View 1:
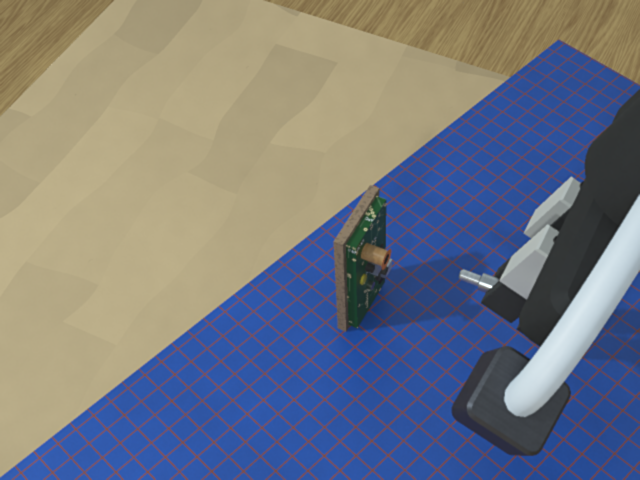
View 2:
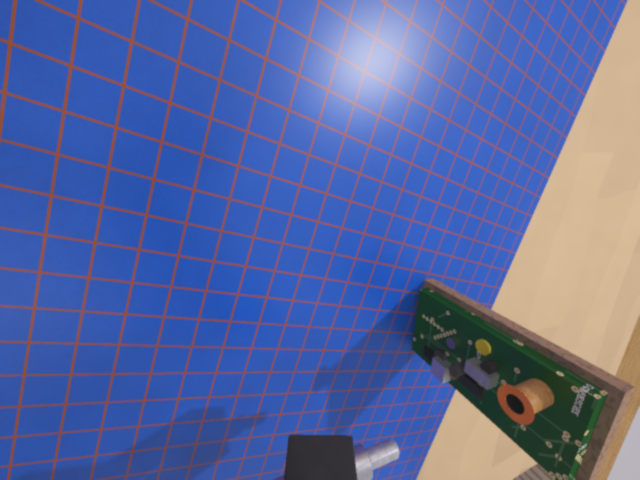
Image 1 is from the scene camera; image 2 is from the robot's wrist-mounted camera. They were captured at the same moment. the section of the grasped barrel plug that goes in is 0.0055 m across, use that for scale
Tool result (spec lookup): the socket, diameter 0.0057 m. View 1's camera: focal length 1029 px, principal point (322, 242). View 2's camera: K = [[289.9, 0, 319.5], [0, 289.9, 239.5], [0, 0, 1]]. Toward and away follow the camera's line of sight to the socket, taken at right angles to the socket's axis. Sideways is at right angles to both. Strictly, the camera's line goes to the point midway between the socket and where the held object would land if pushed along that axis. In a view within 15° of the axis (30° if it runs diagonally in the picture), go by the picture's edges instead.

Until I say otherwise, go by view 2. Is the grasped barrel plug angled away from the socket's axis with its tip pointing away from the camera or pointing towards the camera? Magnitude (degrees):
Towards, 3°

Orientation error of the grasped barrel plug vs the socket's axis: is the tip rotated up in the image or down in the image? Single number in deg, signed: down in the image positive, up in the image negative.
1

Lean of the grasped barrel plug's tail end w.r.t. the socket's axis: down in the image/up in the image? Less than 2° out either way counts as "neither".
neither

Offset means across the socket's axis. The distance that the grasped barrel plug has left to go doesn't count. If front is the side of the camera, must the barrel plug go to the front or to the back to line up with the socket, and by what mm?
To the front, 20 mm.

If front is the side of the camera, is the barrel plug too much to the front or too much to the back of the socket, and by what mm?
Too much to the back, 20 mm.
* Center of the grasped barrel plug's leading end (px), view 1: (460, 273)
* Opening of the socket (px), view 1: (386, 259)
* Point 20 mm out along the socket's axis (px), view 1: (423, 273)
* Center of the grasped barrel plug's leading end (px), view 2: (395, 447)
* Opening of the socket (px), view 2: (514, 404)
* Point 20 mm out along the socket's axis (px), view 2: (467, 427)
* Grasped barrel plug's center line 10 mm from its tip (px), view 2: (368, 459)
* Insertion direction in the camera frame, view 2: [0.92, -0.10, 0.38]
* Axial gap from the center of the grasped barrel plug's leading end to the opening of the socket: 33 mm
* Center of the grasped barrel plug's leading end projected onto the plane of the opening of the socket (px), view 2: (470, 412)
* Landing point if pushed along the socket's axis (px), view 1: (400, 251)
